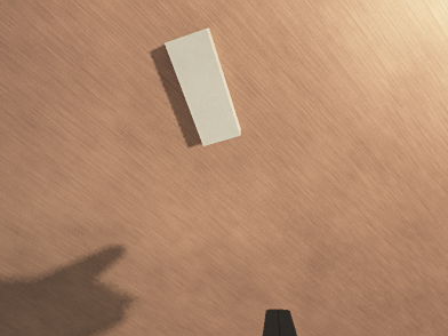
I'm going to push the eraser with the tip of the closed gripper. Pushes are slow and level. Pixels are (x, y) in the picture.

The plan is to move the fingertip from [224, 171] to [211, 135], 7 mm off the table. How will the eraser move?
It slides along with almost no turn.
